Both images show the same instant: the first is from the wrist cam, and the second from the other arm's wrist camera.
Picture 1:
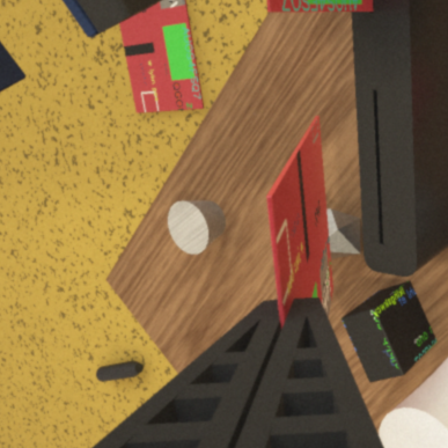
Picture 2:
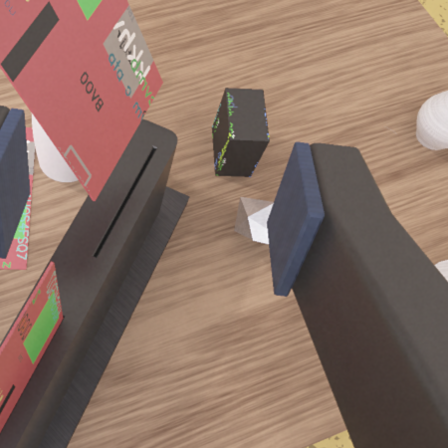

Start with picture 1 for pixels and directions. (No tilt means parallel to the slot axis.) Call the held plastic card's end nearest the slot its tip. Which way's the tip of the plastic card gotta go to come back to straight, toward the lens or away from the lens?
Toward
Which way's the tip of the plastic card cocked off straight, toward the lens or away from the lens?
Away
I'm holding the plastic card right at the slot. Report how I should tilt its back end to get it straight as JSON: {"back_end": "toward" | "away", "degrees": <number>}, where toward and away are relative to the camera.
{"back_end": "away", "degrees": 27.5}
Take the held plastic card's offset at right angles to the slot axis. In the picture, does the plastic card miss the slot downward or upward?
It misses downward in the picture.
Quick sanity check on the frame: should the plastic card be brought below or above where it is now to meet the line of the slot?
Above
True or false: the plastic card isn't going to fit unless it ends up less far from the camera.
False
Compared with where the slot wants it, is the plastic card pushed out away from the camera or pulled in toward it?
Pulled in
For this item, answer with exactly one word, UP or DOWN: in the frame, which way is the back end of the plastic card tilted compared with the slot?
DOWN
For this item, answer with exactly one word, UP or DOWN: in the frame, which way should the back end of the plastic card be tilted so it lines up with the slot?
UP
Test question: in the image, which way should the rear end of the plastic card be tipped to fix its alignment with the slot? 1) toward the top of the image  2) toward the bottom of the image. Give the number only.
1
